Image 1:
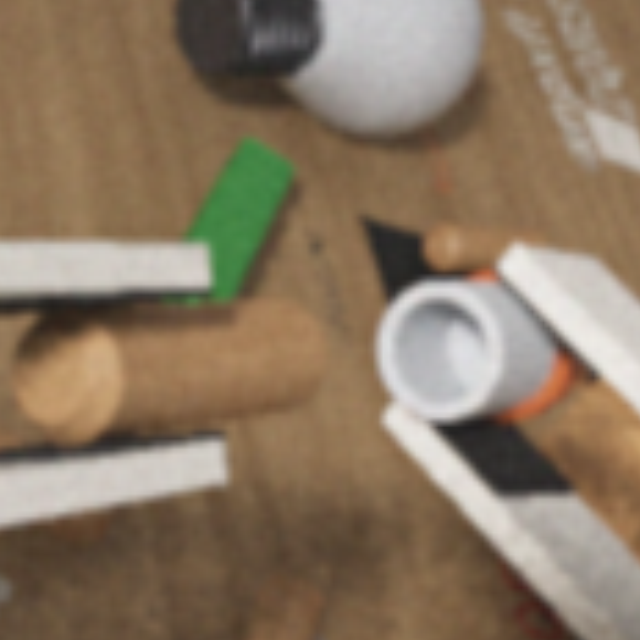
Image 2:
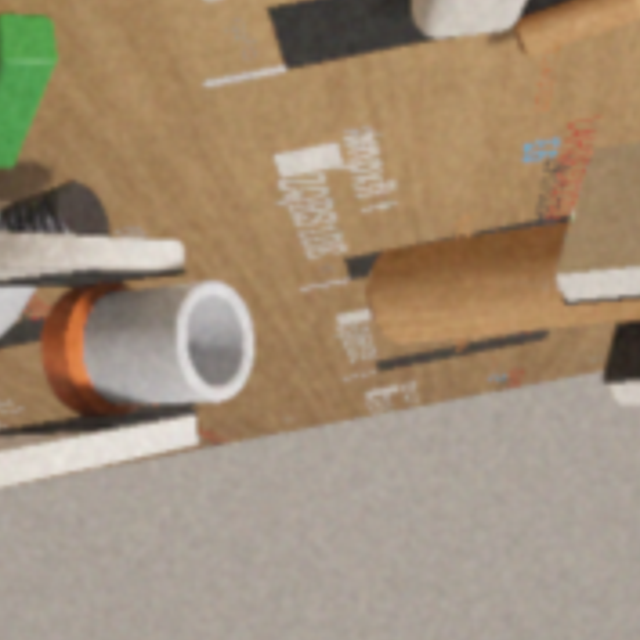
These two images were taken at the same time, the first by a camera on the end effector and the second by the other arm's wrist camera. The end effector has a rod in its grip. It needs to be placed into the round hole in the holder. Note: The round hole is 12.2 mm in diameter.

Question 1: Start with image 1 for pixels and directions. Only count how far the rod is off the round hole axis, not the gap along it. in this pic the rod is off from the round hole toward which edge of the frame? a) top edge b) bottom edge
a
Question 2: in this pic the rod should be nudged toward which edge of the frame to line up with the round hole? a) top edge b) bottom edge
b
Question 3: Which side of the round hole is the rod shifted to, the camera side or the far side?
The far side, 6.3 mm.
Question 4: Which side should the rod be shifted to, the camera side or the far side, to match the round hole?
The camera side, 6.3 mm.
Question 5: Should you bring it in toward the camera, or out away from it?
In toward the camera
